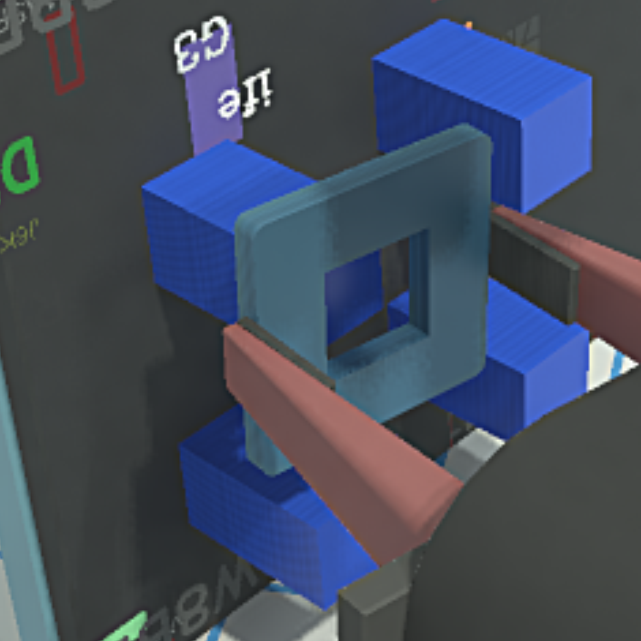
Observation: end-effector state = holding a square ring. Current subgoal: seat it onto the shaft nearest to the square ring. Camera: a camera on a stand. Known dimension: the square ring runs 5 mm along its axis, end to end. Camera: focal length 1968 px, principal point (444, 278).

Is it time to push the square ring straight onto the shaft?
No. Swing the square ring's rear end 5.4° toward the top of the picture and 5.4° further from the camera, pivoting on its leading end. Turn it 3.4° anticlockwise, as seen from its rear end. Shift the square ring 0.7 mm toward the bottom of the picture and 0.7 mm nearer to the camera. Then push it straight on.

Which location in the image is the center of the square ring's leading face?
(358, 291)

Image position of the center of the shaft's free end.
(339, 286)

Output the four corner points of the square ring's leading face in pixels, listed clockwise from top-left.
(231, 215), (470, 119), (465, 357), (245, 464)

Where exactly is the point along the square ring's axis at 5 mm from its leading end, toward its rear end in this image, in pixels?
(377, 304)

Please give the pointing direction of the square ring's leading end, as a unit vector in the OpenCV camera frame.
[-0.65, -0.42, 0.63]

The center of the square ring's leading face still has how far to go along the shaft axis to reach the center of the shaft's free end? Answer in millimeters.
3.4 mm

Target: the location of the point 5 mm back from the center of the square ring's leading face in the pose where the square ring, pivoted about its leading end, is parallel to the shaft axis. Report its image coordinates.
(380, 303)

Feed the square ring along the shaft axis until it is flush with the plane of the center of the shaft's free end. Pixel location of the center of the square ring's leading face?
(343, 284)

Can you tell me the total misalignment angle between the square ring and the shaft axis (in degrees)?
7.6
